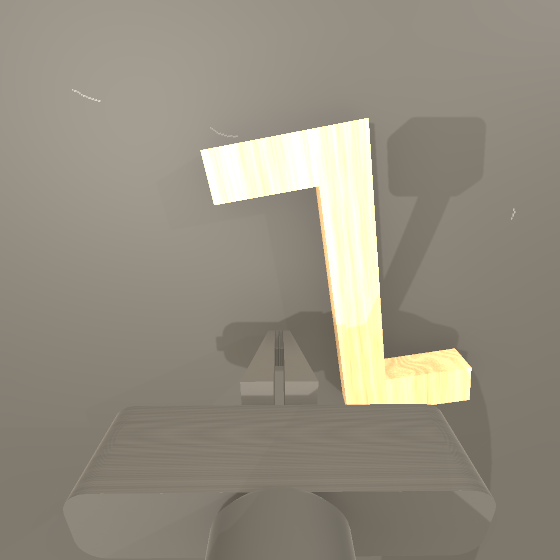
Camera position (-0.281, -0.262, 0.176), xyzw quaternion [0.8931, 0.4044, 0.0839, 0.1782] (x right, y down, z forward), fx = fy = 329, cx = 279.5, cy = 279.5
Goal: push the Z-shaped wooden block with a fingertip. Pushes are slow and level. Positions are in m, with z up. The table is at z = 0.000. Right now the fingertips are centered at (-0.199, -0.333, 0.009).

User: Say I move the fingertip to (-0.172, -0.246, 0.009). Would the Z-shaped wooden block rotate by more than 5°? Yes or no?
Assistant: Yes

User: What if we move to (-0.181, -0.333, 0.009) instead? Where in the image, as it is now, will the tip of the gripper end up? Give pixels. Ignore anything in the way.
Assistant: (298, 357)

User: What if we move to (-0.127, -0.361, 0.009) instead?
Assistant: (317, 429)
